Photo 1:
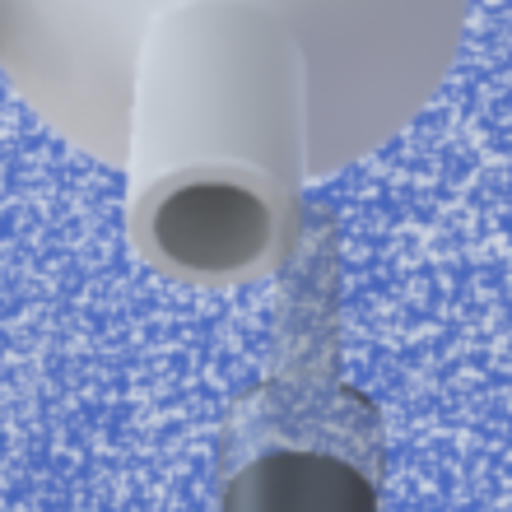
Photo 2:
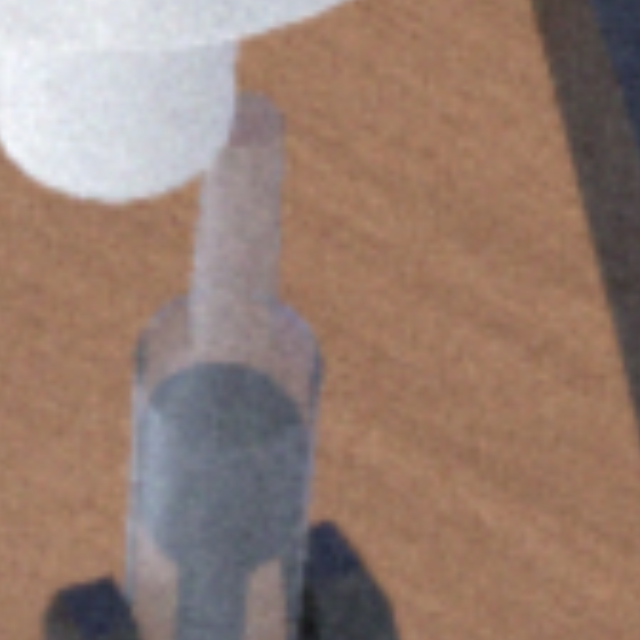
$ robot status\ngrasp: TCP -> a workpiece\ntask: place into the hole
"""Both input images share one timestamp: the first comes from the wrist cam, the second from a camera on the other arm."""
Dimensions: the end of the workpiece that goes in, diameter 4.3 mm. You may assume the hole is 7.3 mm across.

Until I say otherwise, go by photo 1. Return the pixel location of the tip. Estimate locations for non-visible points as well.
(311, 220)
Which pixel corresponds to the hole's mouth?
(213, 227)
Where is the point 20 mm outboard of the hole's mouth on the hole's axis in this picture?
(202, 468)
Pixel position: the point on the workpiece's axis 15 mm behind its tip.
(304, 397)
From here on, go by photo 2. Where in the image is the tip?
(246, 119)
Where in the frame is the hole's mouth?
(112, 110)
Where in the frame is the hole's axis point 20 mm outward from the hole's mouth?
(110, 384)
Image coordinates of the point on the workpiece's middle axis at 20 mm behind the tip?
(226, 393)
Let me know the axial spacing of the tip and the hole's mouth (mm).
1
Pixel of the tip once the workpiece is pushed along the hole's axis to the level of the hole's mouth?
(247, 106)
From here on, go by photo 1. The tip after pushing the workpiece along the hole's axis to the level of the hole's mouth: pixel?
(311, 210)
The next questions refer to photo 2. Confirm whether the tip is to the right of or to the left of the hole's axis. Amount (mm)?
6 mm right
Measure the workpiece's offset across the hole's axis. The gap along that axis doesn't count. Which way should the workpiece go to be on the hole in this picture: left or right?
left
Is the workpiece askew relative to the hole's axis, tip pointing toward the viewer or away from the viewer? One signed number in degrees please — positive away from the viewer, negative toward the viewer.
0
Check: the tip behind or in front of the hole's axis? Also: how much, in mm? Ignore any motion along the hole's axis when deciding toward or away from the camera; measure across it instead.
0 mm
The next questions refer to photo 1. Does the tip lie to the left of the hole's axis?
no
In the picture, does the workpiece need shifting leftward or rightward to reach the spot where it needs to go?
It needs shifting leftward.
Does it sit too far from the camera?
No.
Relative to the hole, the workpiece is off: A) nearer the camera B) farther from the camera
A
